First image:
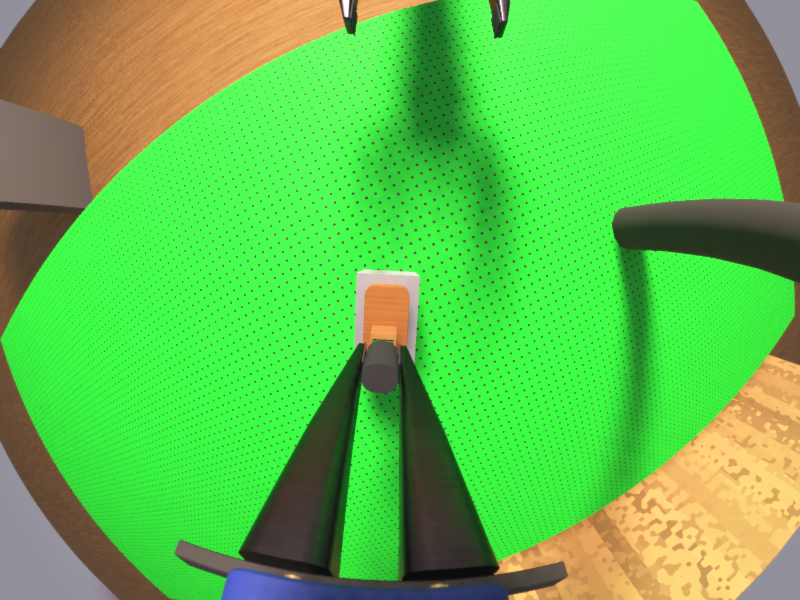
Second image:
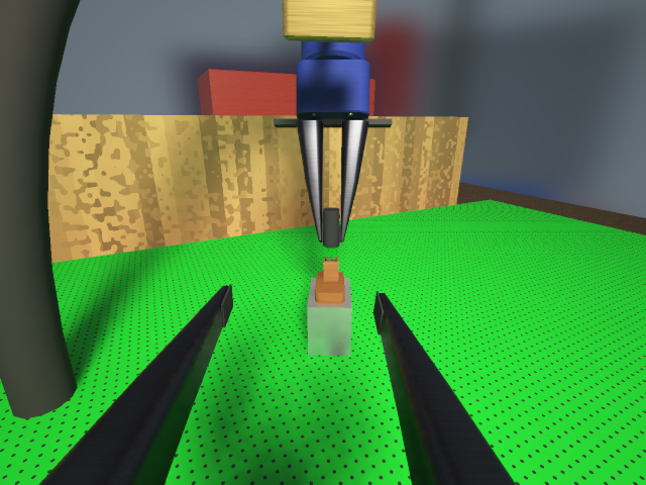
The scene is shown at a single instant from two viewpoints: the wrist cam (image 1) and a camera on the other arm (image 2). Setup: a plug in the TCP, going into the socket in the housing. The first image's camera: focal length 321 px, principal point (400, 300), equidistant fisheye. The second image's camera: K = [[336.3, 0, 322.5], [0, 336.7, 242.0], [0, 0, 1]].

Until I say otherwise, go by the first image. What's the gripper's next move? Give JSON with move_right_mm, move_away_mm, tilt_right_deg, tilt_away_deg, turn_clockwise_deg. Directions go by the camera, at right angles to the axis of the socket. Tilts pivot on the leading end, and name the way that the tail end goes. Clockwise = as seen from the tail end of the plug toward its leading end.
{"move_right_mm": -0.1, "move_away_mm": -0.1, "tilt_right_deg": 0, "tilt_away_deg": 0, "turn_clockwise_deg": 0}
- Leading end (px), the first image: (383, 345)
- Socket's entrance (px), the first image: (382, 345)
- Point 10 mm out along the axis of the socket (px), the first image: (382, 350)
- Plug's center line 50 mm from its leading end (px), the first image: (379, 376)
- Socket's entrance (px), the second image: (331, 259)
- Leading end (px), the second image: (331, 259)
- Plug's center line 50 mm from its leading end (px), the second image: (331, 212)
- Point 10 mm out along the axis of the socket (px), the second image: (331, 250)
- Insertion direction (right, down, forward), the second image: [0.00, 0.94, 0.34]
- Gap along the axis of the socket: 0 mm
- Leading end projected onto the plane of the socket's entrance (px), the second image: (331, 259)
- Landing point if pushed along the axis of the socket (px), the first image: (383, 345)
